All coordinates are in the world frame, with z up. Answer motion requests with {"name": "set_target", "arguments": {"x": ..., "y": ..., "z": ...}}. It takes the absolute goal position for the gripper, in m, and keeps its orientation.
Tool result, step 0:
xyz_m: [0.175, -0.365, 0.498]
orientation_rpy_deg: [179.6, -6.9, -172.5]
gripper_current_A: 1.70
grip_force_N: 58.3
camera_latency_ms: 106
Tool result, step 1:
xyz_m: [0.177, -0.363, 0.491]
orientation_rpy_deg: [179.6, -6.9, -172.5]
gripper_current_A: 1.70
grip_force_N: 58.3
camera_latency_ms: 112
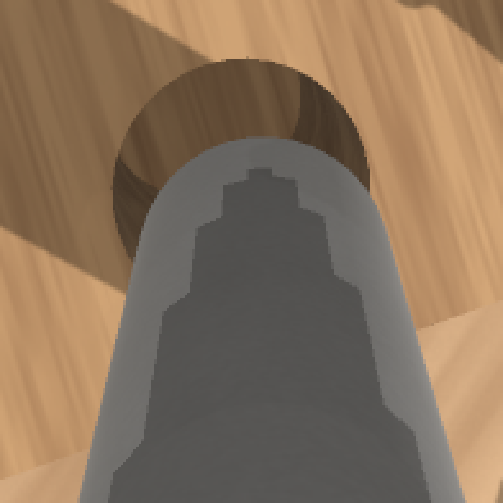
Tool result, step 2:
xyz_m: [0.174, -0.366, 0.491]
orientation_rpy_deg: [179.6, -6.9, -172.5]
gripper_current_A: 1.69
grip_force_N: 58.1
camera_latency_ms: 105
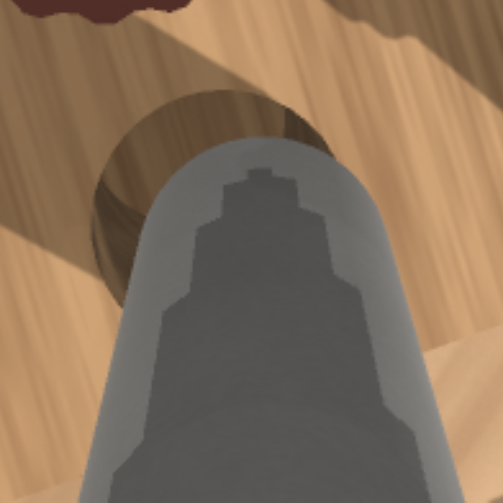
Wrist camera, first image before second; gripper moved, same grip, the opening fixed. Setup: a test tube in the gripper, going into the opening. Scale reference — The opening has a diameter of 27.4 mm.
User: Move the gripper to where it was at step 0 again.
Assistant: {"name": "set_target", "arguments": {"x": 0.175, "y": -0.365, "z": 0.498}}
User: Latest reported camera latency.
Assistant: 105 ms
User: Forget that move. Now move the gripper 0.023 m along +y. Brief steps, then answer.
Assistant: Now at [0.174, -0.366, 0.491]
Move by [0.000, 0.023, 0.000]
x: 0.174 + 0.000 = 0.174
y: -0.366 + 0.023 = -0.343
z: 0.491 + 0.000 = 0.491
=> {"name": "set_target", "arguments": {"x": 0.174, "y": -0.343, "z": 0.491}}
